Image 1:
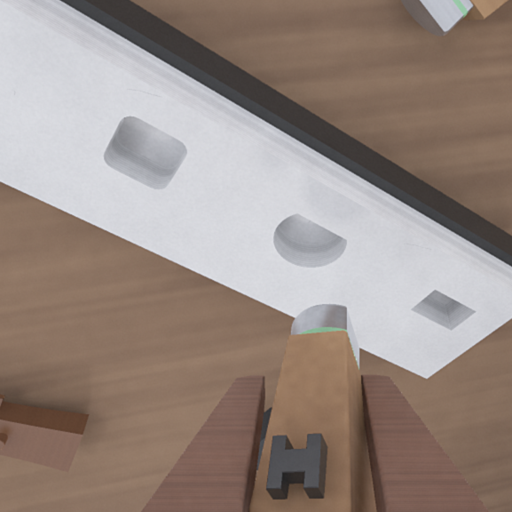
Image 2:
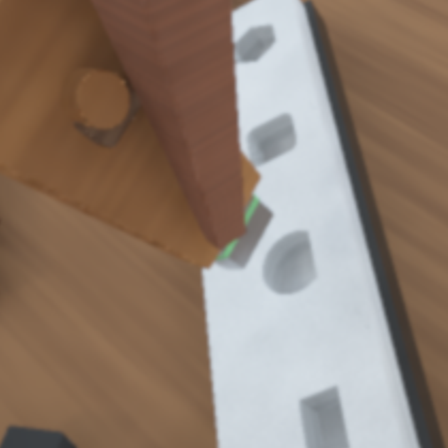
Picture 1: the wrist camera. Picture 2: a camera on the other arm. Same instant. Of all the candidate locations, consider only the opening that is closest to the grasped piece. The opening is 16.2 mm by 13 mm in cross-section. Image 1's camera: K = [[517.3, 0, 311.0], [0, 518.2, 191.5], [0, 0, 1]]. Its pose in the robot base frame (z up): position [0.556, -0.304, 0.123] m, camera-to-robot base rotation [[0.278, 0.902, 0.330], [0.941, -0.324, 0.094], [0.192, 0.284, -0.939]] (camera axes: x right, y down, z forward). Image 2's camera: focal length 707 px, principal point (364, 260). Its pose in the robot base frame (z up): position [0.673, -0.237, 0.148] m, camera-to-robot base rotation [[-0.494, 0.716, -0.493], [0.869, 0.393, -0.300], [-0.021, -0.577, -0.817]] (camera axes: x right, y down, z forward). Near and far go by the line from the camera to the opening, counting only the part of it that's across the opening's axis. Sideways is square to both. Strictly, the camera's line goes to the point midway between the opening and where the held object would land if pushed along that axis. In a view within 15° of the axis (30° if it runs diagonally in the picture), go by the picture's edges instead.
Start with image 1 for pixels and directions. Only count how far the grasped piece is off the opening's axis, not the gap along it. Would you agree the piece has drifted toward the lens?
No
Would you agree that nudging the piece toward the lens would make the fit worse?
No
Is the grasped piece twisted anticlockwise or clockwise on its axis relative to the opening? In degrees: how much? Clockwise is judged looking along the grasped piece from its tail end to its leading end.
43 deg clockwise
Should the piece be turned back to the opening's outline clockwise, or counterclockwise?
counterclockwise
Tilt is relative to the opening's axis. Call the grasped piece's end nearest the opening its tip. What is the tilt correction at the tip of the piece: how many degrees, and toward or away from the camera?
3° away from the camera
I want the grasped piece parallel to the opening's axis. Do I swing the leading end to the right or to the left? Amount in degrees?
2 deg left
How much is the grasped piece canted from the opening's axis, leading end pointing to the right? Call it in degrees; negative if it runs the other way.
2
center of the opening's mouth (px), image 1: (310, 240)
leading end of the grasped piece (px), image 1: (331, 327)
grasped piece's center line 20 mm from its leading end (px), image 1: (326, 431)
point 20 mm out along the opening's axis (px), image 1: (306, 312)
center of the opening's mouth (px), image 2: (293, 261)
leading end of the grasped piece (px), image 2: (245, 237)
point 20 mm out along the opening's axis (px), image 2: (244, 215)
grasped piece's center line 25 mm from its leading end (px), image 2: (156, 167)
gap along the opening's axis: 2.07 cm
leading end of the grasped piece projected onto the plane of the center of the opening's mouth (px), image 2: (296, 283)
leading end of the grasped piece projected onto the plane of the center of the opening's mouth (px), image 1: (331, 252)
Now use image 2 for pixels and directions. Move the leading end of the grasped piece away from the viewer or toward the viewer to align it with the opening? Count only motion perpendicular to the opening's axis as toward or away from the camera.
away
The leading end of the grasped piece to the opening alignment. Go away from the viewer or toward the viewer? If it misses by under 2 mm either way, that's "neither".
away
